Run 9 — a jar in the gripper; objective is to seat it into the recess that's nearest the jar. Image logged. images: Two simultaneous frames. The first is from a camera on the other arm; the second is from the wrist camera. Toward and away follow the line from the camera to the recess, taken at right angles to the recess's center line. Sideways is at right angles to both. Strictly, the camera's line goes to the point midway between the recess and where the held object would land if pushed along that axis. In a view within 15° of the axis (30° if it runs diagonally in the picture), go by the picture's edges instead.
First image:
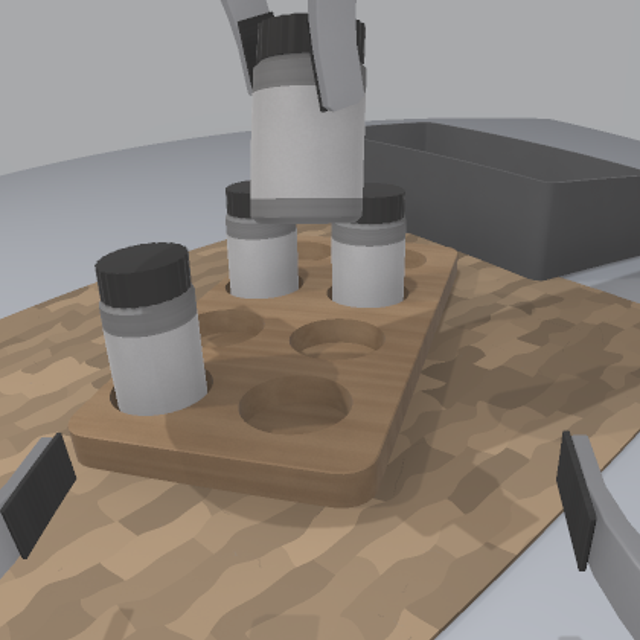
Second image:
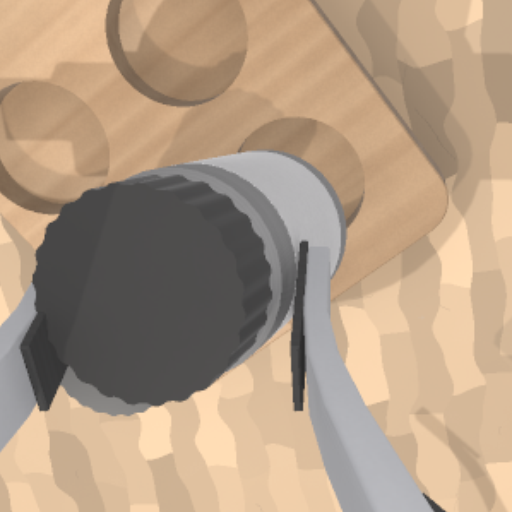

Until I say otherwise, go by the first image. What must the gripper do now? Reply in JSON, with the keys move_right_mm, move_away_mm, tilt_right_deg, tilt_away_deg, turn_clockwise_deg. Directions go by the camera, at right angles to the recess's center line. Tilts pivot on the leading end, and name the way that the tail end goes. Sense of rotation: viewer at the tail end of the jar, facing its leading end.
{"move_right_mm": -6.0, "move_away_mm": -2.7, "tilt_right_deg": -2, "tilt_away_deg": -13, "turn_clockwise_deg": 0}
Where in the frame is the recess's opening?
(295, 402)
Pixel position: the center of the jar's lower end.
(306, 221)
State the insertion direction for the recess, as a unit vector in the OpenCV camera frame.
[-0.05, 0.81, 0.58]
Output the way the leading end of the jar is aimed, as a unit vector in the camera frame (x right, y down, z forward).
[-0.04, 0.92, 0.38]
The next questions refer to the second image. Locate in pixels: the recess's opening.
(297, 184)
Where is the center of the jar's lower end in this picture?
(271, 228)
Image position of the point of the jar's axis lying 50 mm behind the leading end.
(172, 279)
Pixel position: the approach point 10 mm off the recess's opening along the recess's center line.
(293, 193)
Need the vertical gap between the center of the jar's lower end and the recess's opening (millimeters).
63 mm
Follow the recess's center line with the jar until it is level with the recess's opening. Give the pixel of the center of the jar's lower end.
(300, 162)
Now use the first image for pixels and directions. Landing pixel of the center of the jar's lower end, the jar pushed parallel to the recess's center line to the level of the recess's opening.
(312, 397)
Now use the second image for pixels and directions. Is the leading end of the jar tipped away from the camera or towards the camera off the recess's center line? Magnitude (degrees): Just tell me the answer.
Away, 4°
